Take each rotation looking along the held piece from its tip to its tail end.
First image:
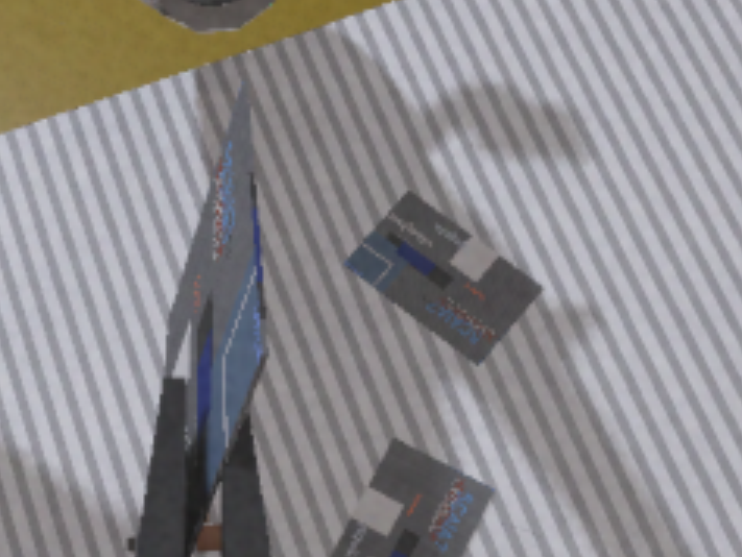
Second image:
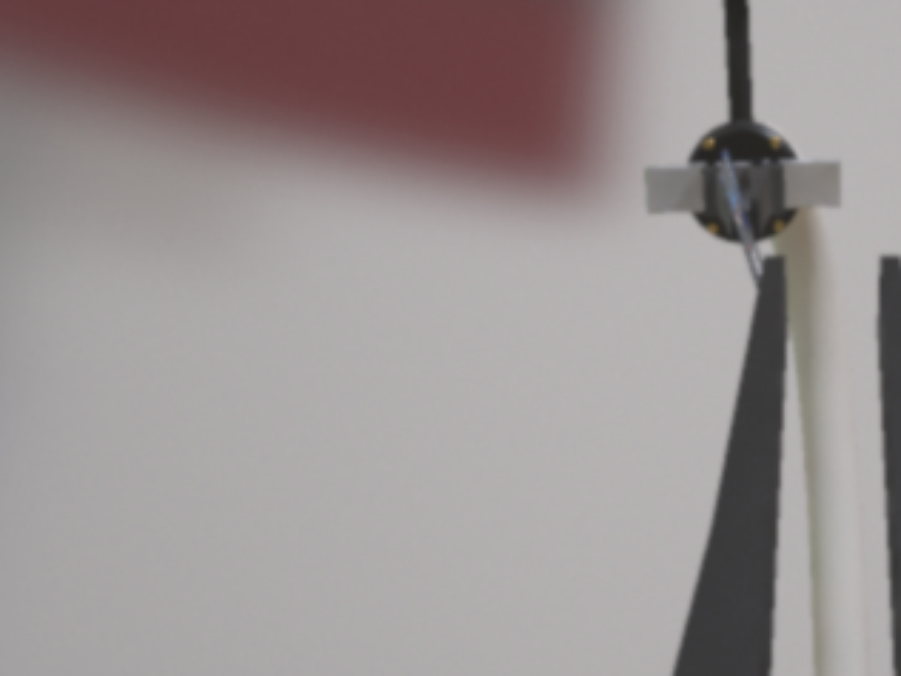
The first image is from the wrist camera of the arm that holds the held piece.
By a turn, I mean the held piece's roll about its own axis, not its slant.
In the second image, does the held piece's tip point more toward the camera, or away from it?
toward

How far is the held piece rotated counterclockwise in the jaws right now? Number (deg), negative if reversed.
+16
